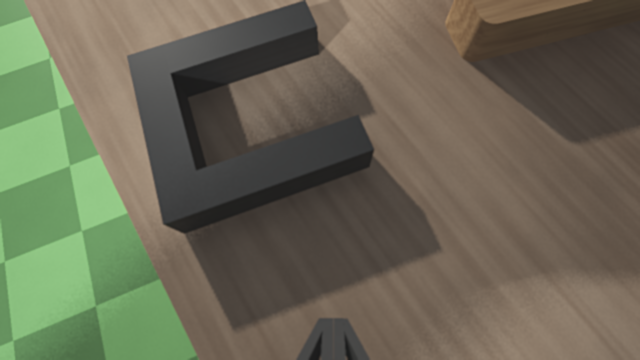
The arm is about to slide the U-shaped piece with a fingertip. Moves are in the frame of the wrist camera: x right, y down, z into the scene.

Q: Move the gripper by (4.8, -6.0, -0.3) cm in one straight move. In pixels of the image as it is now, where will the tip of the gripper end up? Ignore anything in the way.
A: (481, 143)

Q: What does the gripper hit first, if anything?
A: Nothing

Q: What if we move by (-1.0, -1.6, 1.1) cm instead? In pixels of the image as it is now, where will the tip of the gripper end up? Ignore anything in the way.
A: (304, 268)

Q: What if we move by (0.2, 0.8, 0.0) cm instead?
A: (340, 351)

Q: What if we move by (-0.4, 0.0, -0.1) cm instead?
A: (320, 328)

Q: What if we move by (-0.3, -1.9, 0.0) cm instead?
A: (325, 270)
